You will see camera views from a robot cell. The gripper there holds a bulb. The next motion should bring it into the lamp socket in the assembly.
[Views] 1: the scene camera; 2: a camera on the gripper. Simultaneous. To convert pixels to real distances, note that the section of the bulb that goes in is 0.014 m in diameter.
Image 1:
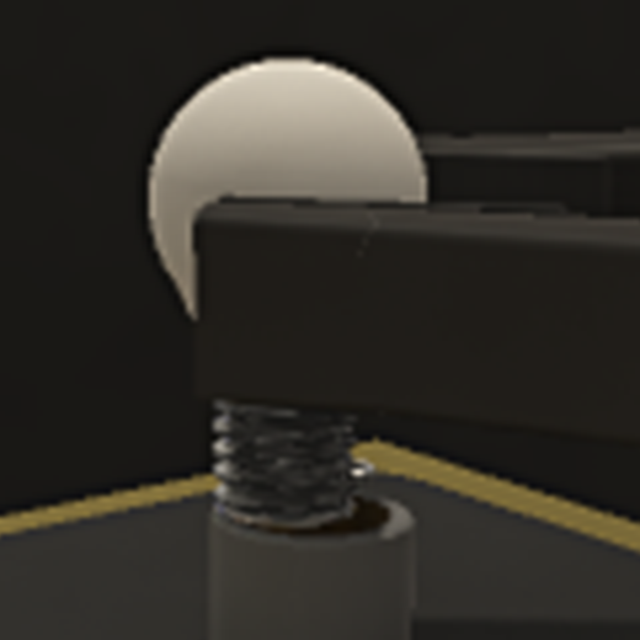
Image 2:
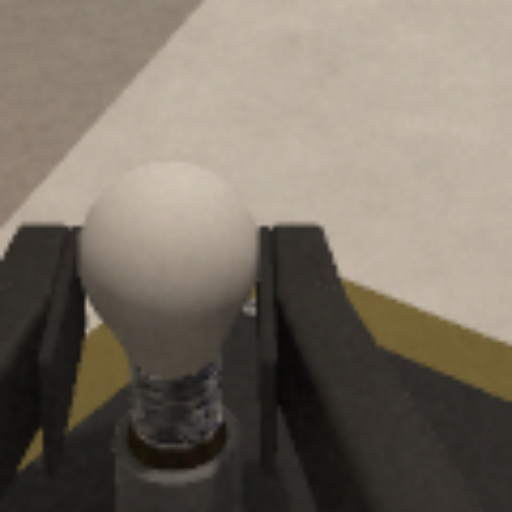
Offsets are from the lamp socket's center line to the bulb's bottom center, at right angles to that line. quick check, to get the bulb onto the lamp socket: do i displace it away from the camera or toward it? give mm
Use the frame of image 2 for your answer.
toward the camera, 2.7 mm

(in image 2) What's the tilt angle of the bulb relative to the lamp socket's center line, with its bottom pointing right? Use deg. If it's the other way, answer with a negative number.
0

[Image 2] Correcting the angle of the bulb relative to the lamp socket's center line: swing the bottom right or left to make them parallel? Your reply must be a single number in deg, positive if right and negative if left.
0
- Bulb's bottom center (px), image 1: [284, 510]
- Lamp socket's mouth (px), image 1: [312, 513]
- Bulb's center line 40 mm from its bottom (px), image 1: [289, 100]
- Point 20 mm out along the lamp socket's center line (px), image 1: [314, 309]
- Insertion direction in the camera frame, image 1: [-0.01, 1.00, 0.09]
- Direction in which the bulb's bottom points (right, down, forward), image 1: [-0.01, 1.00, 0.09]
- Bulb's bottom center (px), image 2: [176, 421]
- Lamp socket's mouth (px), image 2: [176, 435]
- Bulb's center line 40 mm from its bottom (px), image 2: [166, 195]
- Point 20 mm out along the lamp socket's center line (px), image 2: [171, 325]
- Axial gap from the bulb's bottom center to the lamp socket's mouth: 0.02 cm
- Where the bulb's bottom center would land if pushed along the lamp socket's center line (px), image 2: [176, 422]
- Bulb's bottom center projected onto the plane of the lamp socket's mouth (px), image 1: [284, 511]
